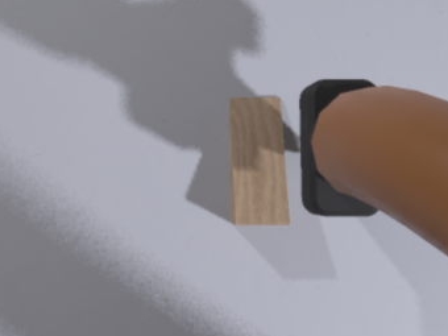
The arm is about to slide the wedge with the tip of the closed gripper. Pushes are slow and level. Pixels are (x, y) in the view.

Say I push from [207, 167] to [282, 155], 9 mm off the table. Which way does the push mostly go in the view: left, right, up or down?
right

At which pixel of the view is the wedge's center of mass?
[257, 177]

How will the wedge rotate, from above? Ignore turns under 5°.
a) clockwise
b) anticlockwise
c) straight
a
